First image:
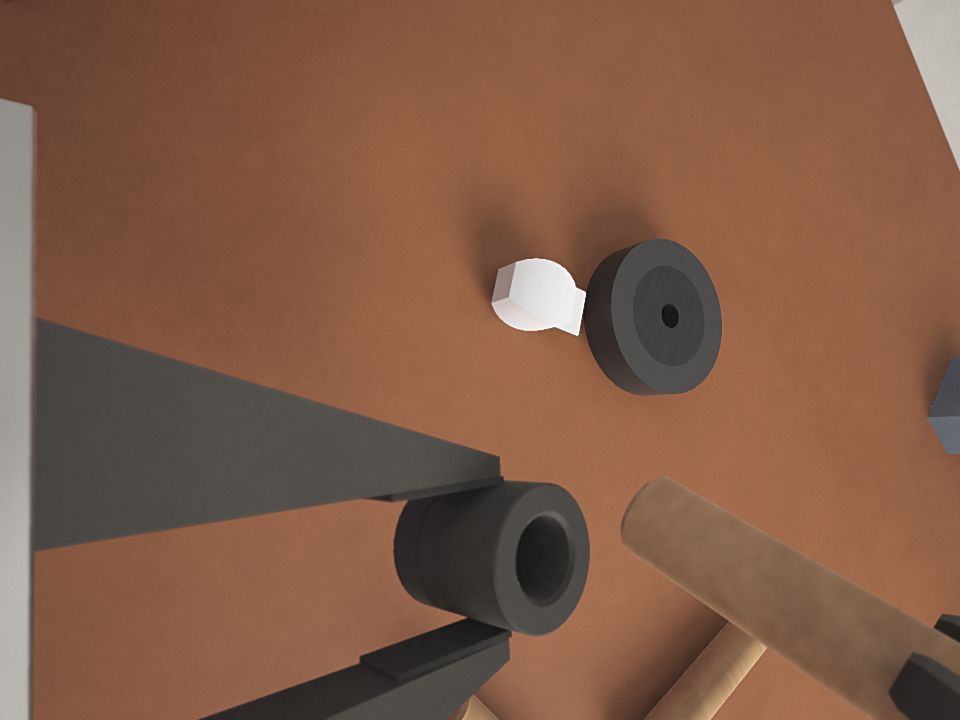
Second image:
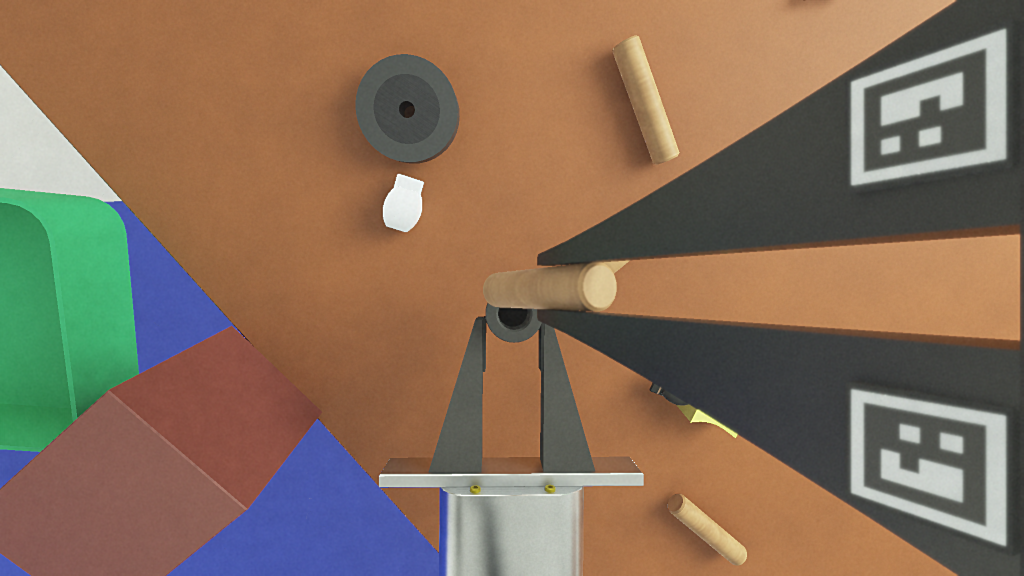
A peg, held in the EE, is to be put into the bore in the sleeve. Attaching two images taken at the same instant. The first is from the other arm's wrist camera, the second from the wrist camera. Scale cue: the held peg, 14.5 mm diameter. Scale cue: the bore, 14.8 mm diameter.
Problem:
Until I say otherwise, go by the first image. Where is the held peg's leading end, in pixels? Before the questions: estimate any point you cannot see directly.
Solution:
[642, 510]

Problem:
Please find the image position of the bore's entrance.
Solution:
[546, 558]

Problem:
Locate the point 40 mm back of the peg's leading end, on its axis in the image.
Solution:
[890, 666]

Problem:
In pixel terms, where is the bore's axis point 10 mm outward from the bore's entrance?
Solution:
[593, 566]

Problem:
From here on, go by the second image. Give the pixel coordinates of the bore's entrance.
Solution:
[514, 313]

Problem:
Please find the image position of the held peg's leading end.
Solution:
[497, 290]

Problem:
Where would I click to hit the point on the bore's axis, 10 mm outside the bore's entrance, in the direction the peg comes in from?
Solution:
[515, 315]

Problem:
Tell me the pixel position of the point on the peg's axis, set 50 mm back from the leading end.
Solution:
[567, 287]

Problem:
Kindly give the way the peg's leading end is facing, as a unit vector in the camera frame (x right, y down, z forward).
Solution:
[-0.48, 0.02, 0.88]

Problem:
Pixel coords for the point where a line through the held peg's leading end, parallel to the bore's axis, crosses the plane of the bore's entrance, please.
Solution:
[497, 290]

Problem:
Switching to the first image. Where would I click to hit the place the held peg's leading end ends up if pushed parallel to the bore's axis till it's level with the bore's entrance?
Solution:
[580, 504]

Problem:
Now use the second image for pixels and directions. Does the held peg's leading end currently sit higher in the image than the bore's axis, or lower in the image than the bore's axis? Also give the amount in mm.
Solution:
higher, 10.8 mm

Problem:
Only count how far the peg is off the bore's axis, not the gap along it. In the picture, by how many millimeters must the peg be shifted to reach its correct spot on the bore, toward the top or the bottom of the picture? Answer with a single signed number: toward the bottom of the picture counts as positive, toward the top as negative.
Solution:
+10.8 mm

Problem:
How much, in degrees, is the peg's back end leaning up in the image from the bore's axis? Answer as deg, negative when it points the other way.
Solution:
1

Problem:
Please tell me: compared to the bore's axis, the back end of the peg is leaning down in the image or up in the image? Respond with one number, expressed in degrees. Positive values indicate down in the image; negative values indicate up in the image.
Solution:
-1
